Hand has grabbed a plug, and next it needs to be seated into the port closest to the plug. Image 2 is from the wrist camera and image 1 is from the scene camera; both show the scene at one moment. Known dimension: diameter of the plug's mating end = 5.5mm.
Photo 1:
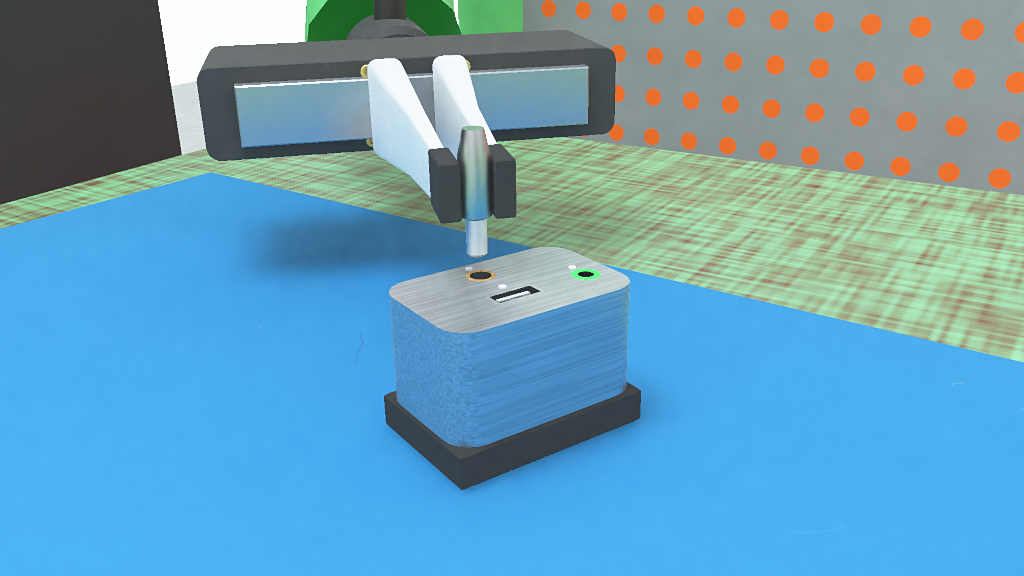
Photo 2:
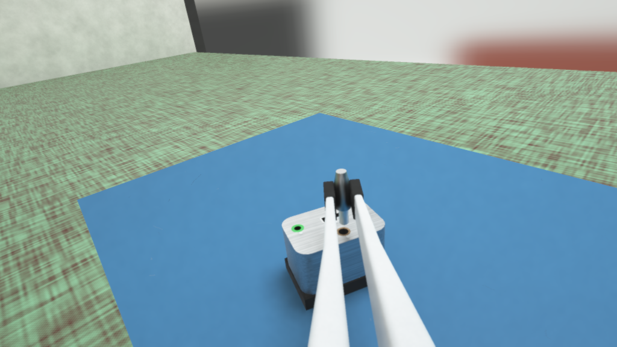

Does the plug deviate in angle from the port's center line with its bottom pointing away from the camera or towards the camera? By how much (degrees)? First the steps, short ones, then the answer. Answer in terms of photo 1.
If it were straight, the plug would be seen about 70° from end-on
It's seen about 70° from end-on
Its rear end leans 70 - 70 = 0°
Final answer: 0 degrees
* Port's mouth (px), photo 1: (480, 275)
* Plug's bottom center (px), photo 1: (477, 254)
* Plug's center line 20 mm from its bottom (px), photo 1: (474, 180)
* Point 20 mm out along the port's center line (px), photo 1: (478, 202)
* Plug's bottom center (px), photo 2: (344, 223)
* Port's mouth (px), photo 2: (343, 231)
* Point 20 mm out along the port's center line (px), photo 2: (341, 202)
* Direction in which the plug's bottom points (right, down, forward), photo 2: [0.10, 0.88, 0.47]
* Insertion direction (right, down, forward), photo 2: [0.10, 0.88, 0.47]
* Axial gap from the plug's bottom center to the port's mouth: 5.9 mm
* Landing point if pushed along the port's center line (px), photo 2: (344, 231)
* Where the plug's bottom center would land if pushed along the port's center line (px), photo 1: (478, 276)
